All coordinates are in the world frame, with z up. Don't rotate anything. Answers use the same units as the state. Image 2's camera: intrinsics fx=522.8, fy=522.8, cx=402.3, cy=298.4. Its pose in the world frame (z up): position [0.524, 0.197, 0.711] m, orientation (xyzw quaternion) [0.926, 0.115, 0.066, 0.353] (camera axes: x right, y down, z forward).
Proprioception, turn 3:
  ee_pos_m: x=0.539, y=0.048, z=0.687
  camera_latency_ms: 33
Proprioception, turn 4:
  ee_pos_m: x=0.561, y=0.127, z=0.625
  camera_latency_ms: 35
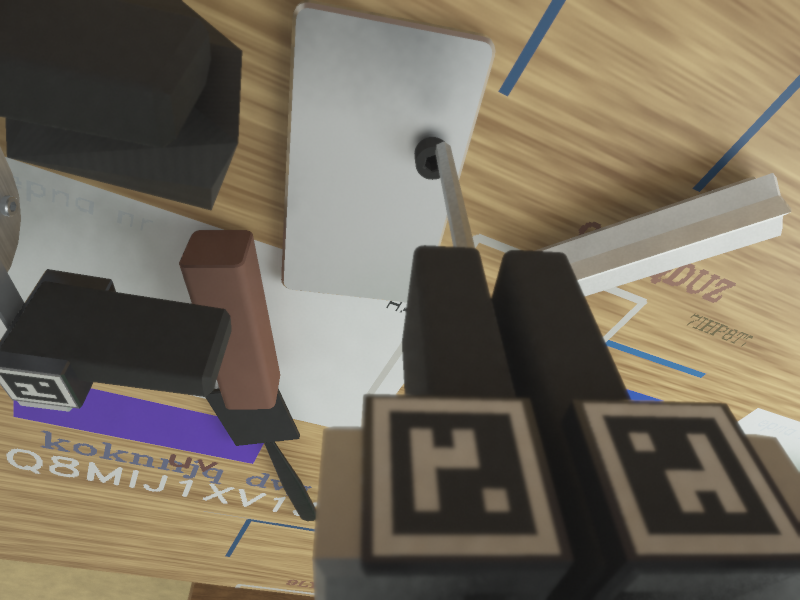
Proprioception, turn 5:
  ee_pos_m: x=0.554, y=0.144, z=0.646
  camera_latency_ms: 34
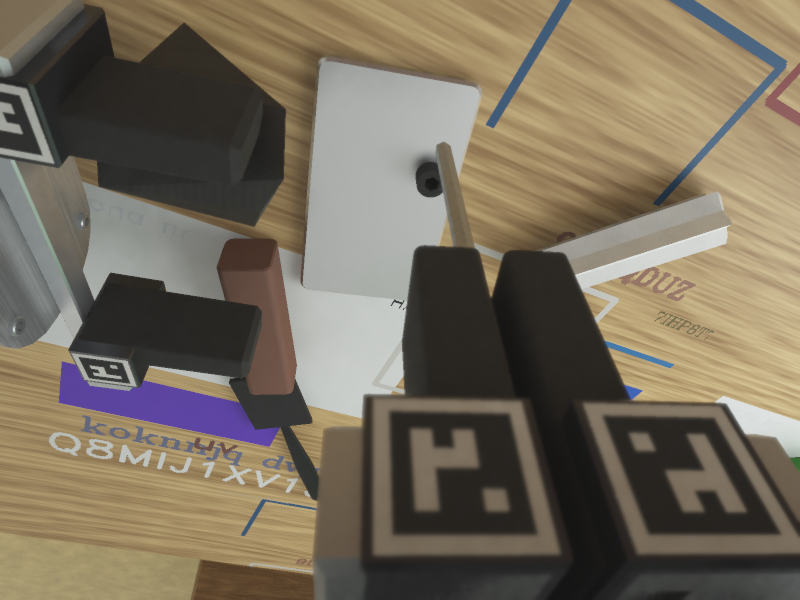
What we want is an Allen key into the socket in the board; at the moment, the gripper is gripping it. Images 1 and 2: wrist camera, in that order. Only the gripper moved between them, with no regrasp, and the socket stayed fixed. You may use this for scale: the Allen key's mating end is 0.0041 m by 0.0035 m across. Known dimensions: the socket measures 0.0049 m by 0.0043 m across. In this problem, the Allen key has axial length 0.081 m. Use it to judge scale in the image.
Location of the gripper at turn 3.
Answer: x=0.539, y=0.048, z=0.687

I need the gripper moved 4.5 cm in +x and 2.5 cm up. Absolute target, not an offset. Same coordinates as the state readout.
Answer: x=0.599, y=0.144, z=0.671
